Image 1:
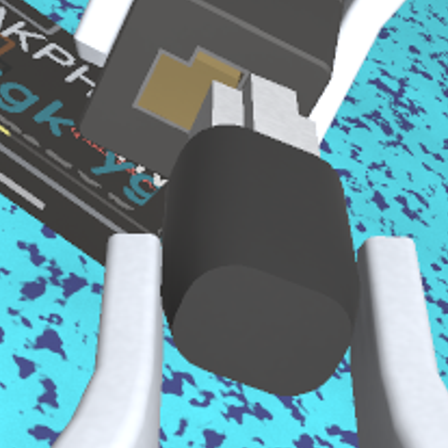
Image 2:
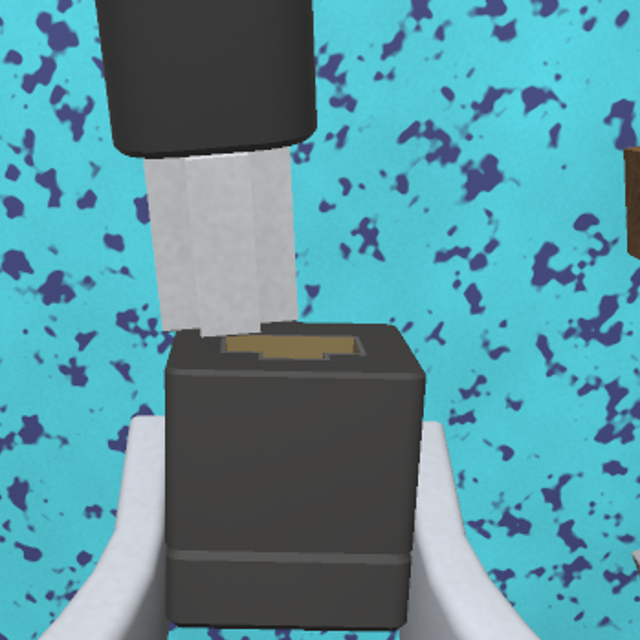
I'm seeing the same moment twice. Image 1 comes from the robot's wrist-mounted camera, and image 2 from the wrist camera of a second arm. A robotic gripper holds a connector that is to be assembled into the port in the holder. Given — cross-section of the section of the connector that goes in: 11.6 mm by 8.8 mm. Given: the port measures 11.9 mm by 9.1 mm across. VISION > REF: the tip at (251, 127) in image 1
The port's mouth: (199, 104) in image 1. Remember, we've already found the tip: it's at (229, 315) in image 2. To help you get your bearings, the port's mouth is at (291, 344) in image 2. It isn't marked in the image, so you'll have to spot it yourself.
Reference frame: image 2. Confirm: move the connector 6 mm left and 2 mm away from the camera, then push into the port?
Not yet. That move goes the wrong way. Tilt the connector's rear end 5 degrees right and 9 degrees away from the camera, pivoting on its tip. Twist it 2 degrees clockwise, as seen from its rear end. Shift the connector 6 mm right and 2 mm away from the camera. Then push it straight in.
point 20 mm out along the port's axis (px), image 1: (167, 206)
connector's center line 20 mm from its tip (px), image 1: (256, 217)
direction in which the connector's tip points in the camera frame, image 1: [0.00, -0.56, 0.83]
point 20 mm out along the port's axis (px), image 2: (299, 109)
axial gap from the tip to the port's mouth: 3 mm
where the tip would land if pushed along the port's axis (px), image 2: (229, 347)
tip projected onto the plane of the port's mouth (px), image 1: (254, 113)
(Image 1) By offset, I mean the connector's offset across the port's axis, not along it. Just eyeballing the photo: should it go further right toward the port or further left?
It should go further left.
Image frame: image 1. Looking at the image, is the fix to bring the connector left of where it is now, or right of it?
The fix is to bring it left.
